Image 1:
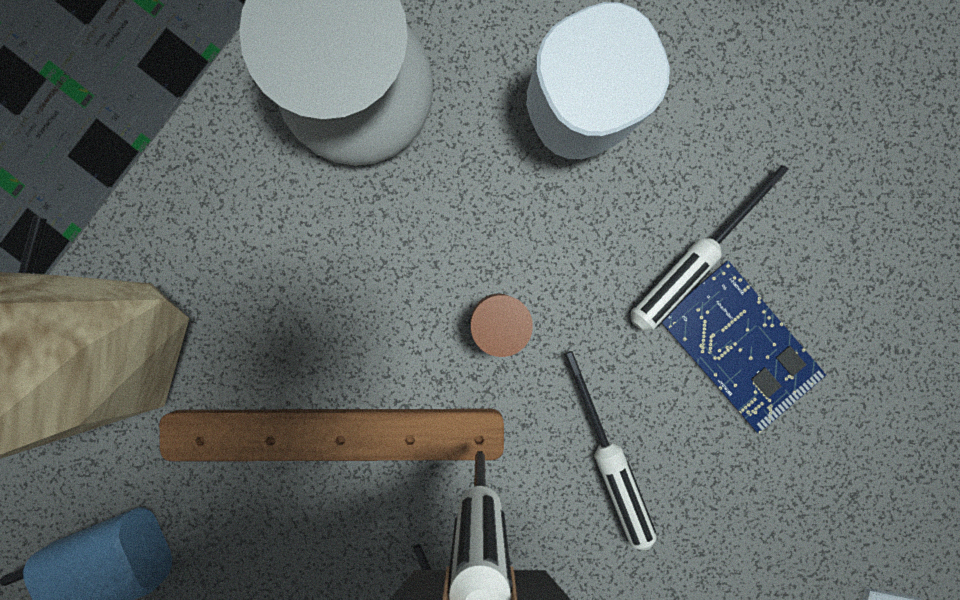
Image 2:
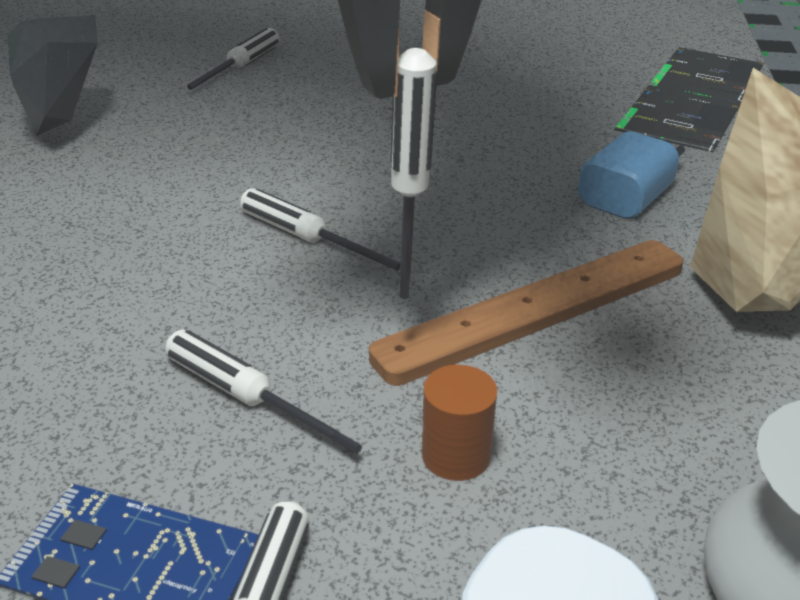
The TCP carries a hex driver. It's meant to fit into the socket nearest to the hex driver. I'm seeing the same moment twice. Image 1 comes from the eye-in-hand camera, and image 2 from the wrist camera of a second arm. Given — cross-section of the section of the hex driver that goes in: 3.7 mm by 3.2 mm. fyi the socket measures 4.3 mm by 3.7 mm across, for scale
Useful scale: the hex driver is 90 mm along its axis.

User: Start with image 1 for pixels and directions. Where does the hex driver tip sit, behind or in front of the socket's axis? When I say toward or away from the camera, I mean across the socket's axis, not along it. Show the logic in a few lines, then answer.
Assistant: Image 1: tip at (479, 455), socket at (479, 440)
Image 2: tip at (404, 296), socket at (399, 347)
Let g be the gap along the axis, d the offset away from image 1's camera, and s the offset to the right in image 1
s ≈ 0.1 mm
In image 1 it looks 5.2 mm out along the axis: 0.31 g + 0.95 d = 5.2
In image 2 it looks 17.8 mm out along the axis: 0.77 g + 0.54 d - 0.35 s = 17.8
Solving: g = 25.1 mm, d = -2.7 mm
Answer: In front
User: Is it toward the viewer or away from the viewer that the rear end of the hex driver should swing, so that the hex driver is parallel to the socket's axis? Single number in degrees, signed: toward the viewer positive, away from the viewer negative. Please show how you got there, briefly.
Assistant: Tip at (479, 455)
50 mm back along its center line: (479, 513)
If it were straight, that would be at (482, 520)
The difference has a component of 6.8 px toward the viewer
At about 3.65 px/mm, that's 6.8 / 3.65 = 1.9 mm
Its rear end leans asin(1.9 / 50) = 2° that way, so its tip points away from the viewer
Answer: -2
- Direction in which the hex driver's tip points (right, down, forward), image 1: [0.00, 0.00, 1.00]
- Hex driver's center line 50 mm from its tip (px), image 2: (410, 172)
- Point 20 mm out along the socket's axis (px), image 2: (400, 304)
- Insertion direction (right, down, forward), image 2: [-0.01, 0.80, 0.60]
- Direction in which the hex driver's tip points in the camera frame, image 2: [-0.03, 0.78, 0.62]
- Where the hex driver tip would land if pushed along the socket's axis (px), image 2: (403, 351)
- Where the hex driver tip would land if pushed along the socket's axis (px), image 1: (479, 434)
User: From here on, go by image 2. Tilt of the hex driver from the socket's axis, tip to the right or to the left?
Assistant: Left
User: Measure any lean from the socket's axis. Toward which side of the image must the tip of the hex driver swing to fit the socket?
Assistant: Right
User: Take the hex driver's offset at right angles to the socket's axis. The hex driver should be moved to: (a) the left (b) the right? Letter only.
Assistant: a
